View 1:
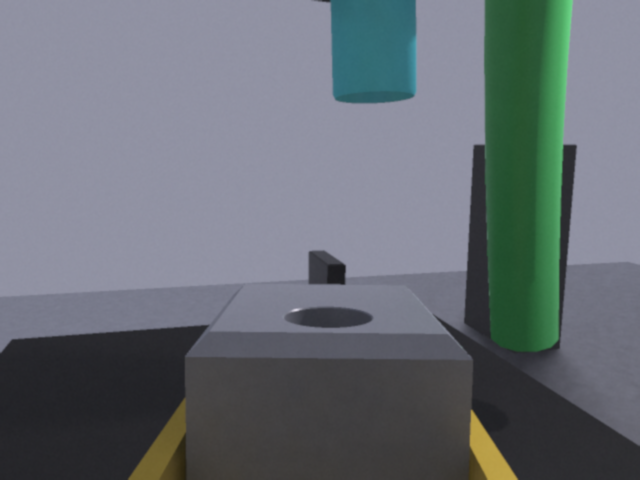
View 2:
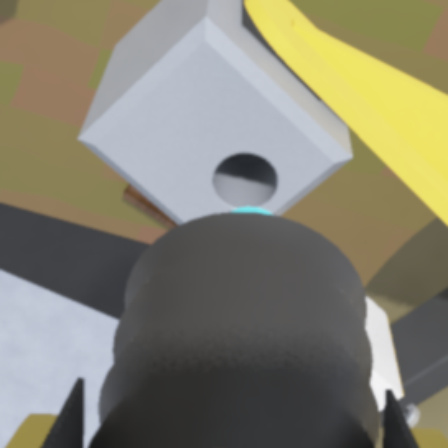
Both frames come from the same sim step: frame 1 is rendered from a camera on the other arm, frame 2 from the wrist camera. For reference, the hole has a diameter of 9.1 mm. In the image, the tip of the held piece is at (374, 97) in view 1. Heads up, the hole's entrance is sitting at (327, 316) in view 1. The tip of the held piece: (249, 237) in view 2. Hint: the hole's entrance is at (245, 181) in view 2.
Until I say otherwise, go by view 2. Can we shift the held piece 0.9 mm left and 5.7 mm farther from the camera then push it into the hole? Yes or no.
Yes. It's already straight, so go ahead.
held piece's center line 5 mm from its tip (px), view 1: (373, 49)
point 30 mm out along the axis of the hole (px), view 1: (331, 17)
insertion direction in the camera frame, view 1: [-0.01, 0.99, 0.10]
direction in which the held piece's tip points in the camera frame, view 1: [0.03, 0.99, 0.11]
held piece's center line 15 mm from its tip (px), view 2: (244, 322)
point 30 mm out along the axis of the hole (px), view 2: (239, 315)
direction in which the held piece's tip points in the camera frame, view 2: [0.08, -0.51, 0.85]
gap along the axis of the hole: 22.8 mm
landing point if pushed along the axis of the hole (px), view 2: (252, 146)
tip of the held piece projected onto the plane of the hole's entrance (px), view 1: (370, 309)
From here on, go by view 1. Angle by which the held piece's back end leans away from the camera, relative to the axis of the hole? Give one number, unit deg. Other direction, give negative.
-0.5
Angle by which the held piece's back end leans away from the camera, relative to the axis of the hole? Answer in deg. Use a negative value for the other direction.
-0.5
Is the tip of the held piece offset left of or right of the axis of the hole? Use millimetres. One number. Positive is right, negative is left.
+4.5
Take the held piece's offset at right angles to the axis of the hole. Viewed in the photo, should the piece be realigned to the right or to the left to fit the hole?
Left
